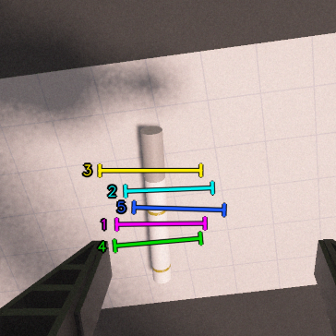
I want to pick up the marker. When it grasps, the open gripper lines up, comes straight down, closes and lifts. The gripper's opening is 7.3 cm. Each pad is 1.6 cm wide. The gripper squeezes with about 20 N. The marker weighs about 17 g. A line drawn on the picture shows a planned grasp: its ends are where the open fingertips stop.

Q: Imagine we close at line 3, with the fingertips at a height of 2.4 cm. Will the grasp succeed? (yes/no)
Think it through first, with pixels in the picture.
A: Open fingertips: (99, 170) and (200, 170)
Way in: clear.
Between the pads: nothing. They close 0.7 cm short of it.
Answer: no
